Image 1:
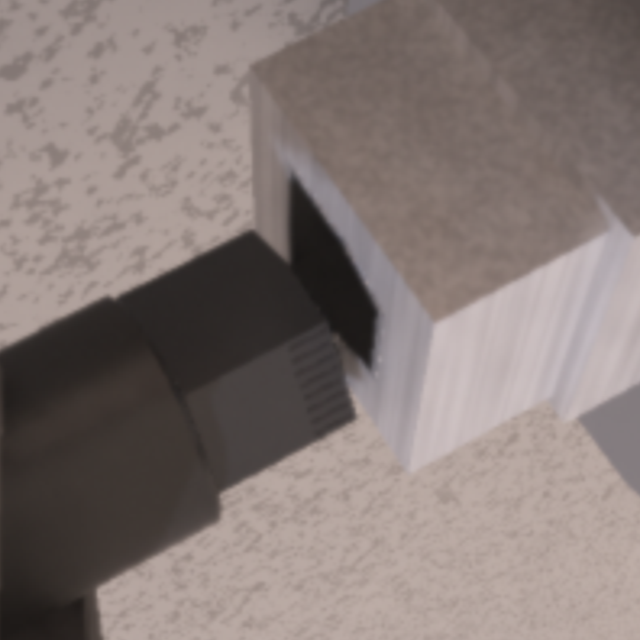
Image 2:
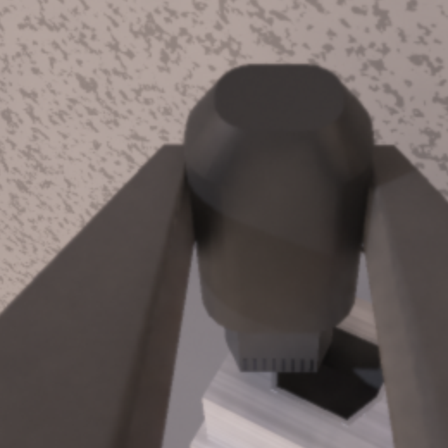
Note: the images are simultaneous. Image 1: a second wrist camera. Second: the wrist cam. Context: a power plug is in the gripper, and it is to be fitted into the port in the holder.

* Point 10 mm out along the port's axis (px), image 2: (333,332)
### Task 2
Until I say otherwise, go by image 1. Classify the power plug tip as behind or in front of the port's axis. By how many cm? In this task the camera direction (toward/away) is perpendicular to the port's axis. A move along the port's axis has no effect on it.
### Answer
Behind, 0.82 cm
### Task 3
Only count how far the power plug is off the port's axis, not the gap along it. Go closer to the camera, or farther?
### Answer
Closer.
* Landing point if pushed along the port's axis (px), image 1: (326,322)
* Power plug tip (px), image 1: (308,332)
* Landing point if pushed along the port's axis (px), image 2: (278,340)
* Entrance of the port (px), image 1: (331,278)
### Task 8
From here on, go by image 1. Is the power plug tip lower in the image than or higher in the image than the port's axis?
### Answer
Lower
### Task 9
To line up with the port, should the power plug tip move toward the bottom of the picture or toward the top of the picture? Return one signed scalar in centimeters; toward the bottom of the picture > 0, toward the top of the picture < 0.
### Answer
-0.30
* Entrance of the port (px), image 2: (329,366)
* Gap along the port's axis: 0.18 cm
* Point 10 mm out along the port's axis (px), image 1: (222,335)
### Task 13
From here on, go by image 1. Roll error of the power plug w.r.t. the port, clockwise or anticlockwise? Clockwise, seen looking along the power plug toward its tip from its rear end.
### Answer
Anticlockwise
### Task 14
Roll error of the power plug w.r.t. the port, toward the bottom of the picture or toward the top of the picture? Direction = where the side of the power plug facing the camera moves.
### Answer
Up
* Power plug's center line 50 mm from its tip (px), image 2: (279,97)
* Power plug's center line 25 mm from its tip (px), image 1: (44,471)
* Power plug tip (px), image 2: (278,334)
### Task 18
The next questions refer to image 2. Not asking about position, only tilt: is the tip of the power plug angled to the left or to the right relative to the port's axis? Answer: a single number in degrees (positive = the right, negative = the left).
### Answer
0
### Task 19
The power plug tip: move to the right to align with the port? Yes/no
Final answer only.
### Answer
Yes
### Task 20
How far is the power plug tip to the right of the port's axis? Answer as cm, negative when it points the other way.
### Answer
-0.78
